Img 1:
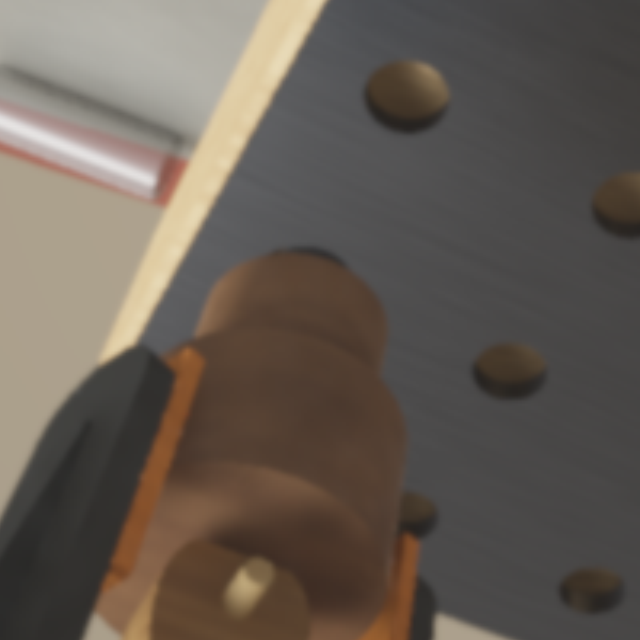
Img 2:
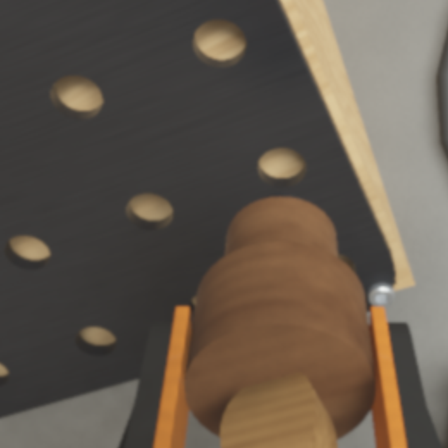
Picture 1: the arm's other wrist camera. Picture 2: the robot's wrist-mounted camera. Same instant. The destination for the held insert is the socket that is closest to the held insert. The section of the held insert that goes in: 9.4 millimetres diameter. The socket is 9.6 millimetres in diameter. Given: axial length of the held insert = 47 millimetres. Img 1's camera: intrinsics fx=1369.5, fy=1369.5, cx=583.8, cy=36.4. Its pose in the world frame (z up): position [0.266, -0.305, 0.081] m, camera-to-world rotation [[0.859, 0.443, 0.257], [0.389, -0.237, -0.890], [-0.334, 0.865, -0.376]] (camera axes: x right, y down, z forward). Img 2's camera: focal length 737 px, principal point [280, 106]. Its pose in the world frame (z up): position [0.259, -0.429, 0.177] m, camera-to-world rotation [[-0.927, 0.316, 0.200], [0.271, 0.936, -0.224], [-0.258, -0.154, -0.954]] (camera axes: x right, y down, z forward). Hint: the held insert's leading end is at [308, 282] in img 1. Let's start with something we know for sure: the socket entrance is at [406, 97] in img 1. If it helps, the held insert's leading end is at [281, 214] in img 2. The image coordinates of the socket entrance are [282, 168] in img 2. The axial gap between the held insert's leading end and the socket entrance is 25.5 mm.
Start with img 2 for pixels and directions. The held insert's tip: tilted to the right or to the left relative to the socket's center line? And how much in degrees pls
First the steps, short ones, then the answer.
Tip at [281, 214]
30 mm back along its center line: [280, 364]
If it were straight, that would be at [281, 365]
The difference has a component of 1.2 px to the left
At about 7.86 px/mm, that's 1.2 / 7.86 = 0.2 mm
Its back end leans asin(0.2 / 30) = 0° that way
Answer: 0 degrees
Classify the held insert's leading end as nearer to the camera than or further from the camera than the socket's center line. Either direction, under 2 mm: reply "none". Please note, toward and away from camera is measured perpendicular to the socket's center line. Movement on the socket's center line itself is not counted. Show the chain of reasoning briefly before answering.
Img 2: tip at [281, 214], socket at [282, 168]
Img 1: tip at [308, 282], socket at [406, 97]
Let g be the gap along the axis, d the offset away from img 2's camera, and s the offset to the right in img 2
s ≈ 0.0 mm
In img 2 it looks 7.5 mm out along the axis: 0.58 g + 0.81 d = 7.5
In img 1 it looks 19.3 mm out along the axis: 0.53 g - 0.66 d - 0.54 s = 19.3
Solving: g = 25.3 mm, d = -8.9 mm
Answer: nearer
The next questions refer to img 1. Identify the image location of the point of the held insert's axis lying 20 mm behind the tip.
[268, 434]
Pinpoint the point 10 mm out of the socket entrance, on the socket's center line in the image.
[396, 147]
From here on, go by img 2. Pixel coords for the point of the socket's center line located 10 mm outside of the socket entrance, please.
[281, 199]
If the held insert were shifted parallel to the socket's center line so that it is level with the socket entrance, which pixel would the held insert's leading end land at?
[282, 130]
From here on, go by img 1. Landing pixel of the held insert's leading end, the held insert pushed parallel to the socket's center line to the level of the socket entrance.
[346, 139]
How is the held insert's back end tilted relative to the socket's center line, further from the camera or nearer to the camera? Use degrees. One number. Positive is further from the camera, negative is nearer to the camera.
0
